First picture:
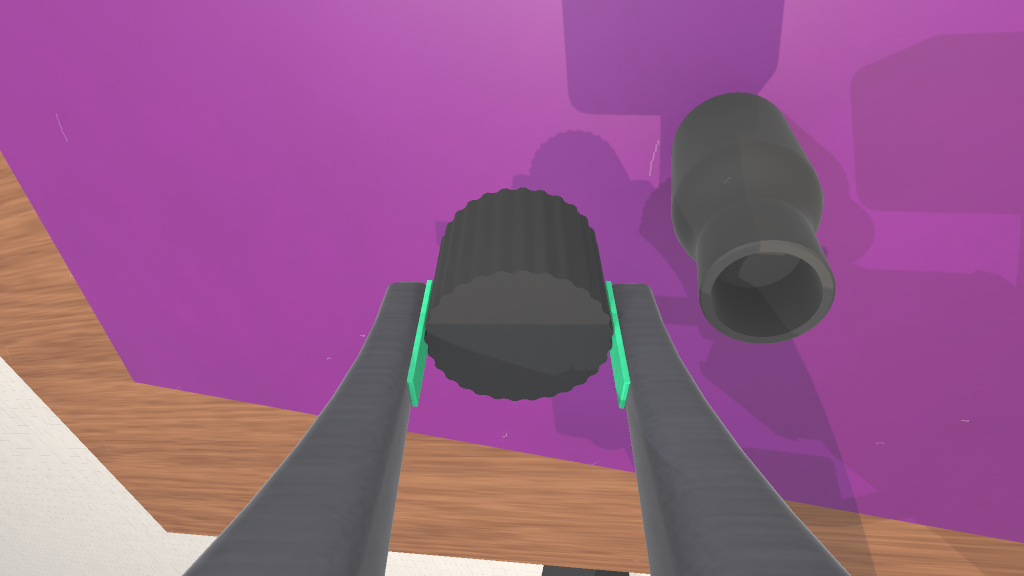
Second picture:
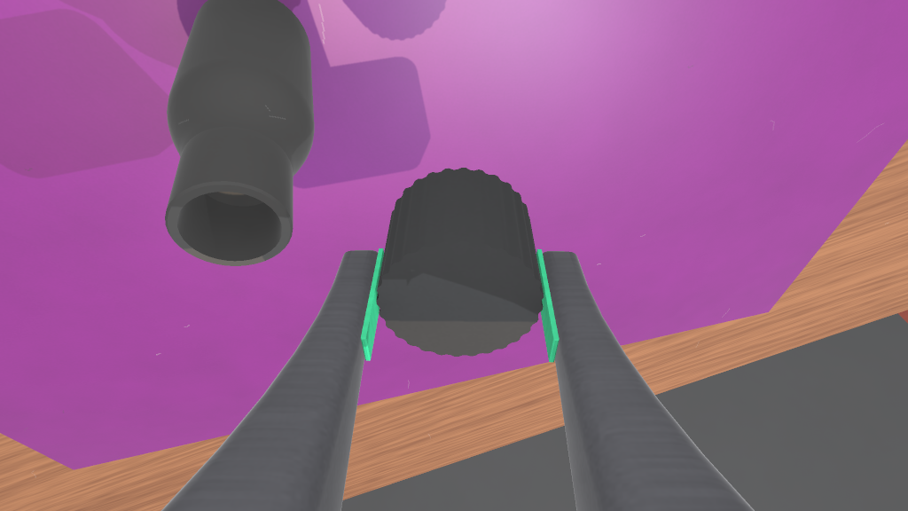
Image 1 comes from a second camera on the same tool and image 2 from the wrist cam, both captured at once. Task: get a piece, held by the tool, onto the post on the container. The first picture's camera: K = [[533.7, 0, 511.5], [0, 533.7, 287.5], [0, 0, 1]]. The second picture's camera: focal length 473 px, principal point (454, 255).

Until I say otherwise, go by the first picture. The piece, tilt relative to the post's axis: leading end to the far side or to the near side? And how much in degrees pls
Near side, 8 deg

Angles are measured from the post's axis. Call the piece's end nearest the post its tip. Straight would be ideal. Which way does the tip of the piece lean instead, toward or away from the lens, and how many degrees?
Toward the lens, 8°

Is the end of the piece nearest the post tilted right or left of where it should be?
left

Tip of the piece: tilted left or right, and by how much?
Left by 13°

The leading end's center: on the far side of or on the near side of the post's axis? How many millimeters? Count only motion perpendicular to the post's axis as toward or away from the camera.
Near side, 7.0 mm

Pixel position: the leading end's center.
(519, 256)

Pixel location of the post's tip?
(764, 296)

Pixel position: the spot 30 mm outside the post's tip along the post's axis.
(795, 422)

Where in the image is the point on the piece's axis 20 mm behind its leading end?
(518, 335)

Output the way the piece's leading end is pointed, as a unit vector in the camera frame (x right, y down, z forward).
[0.01, -0.66, 0.75]

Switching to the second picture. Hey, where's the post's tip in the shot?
(231, 228)

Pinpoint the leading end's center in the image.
(460, 228)

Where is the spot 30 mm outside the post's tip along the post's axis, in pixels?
(214, 366)

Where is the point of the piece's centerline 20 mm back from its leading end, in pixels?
(459, 298)

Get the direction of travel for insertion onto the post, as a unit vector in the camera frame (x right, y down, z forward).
[-0.22, -0.73, 0.65]

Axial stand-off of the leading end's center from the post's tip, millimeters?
4.9 mm

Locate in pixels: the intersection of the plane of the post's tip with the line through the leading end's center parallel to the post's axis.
(454, 212)

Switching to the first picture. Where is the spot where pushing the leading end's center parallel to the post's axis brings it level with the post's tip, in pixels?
(525, 243)

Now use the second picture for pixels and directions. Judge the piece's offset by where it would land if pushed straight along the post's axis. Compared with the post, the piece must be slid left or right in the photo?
Left

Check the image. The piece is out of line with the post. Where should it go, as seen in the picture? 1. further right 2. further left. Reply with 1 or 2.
2

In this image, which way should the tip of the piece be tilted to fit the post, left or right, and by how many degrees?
Left, 14 degrees

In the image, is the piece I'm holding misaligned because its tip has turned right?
Yes
